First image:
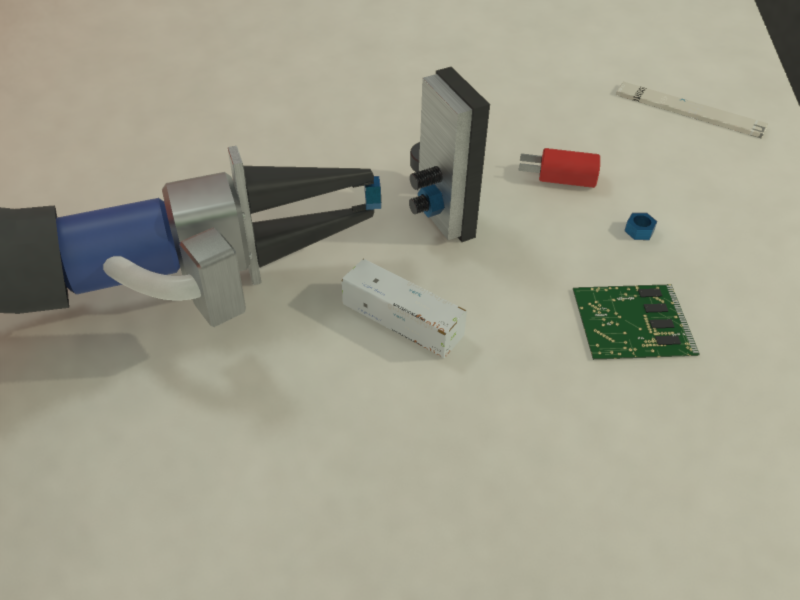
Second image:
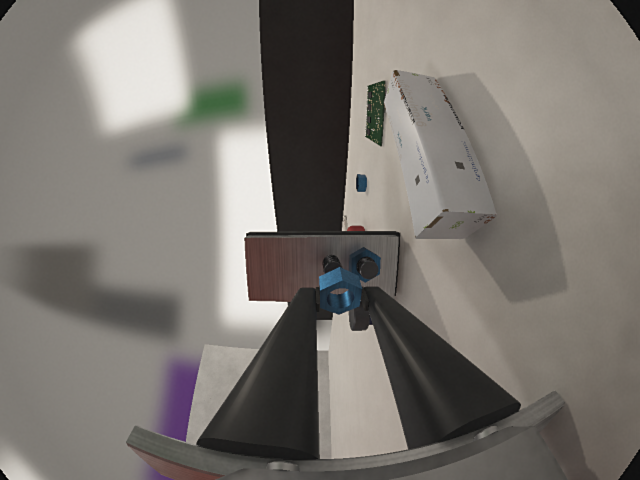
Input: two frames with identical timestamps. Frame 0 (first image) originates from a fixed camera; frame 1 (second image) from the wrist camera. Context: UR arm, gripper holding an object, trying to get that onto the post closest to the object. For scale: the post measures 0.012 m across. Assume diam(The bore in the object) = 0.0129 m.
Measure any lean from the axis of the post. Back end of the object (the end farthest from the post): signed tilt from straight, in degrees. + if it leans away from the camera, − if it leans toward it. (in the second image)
21°
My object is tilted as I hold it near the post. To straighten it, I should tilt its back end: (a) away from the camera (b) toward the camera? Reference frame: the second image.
b
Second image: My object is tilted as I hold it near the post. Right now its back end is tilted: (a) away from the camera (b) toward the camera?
a
